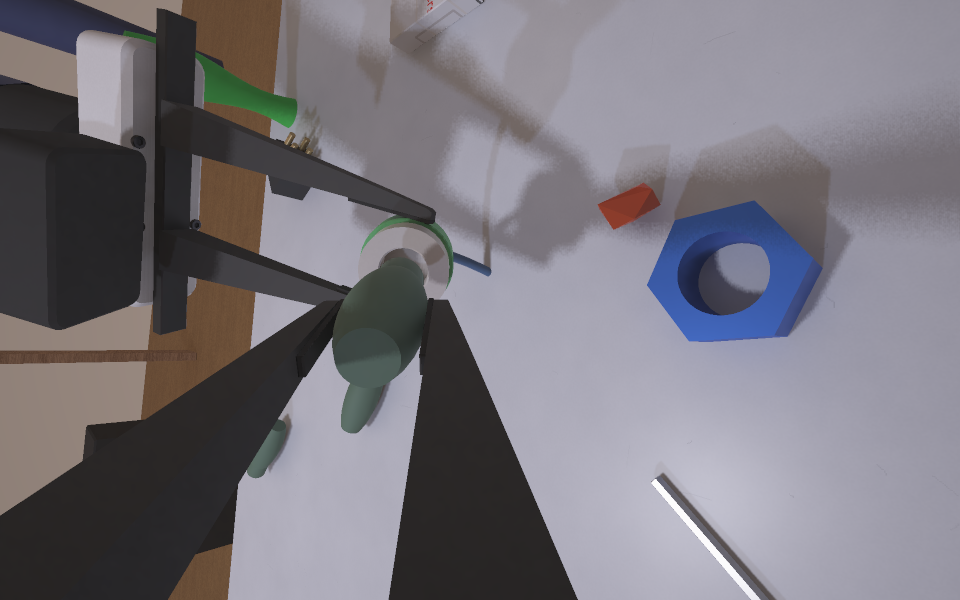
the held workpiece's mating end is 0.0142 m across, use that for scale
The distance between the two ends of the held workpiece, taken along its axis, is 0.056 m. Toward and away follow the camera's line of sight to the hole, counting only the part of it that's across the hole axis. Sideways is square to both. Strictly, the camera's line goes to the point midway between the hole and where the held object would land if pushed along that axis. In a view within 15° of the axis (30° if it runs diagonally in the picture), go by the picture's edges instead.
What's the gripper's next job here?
It's lined up and straight, so slide it straight in.
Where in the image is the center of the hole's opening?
(403, 272)
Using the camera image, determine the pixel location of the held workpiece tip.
(400, 279)
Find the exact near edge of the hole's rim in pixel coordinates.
(412, 250)
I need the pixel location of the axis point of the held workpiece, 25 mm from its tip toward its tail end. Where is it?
(390, 305)
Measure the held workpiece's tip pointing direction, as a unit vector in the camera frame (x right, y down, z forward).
[-0.06, -0.30, 0.95]
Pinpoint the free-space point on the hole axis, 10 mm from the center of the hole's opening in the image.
(400, 280)
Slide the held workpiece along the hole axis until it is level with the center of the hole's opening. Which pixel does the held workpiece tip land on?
(403, 272)
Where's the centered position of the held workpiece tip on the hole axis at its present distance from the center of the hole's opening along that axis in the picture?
(400, 279)
